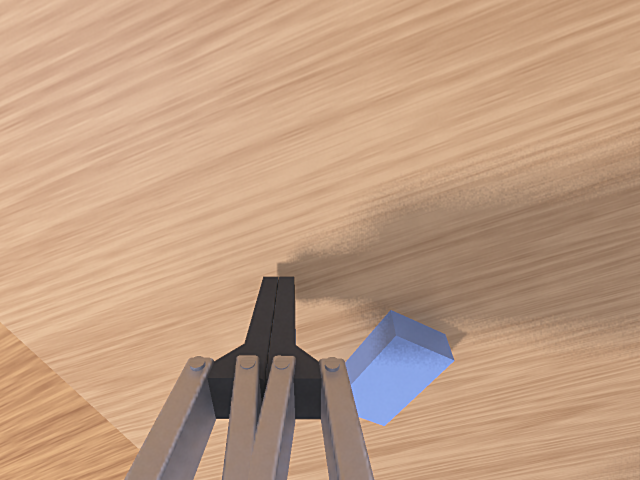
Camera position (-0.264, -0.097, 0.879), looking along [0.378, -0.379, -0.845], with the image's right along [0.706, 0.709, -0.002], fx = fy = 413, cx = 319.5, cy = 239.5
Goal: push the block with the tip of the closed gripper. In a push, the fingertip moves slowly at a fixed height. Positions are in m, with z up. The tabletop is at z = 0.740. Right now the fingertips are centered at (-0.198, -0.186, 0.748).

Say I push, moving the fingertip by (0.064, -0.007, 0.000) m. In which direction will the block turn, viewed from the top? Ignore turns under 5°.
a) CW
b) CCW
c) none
b
